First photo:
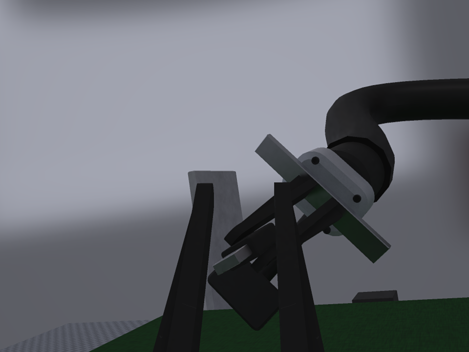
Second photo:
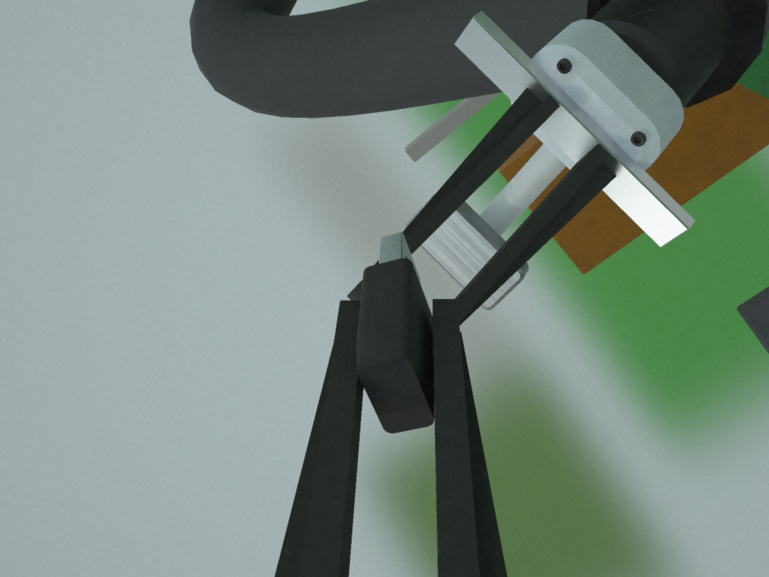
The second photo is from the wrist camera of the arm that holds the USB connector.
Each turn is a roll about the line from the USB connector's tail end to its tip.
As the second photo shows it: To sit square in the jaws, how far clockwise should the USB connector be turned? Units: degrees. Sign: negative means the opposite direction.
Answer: 16
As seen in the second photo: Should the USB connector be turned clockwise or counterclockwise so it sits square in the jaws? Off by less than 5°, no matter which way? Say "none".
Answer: clockwise
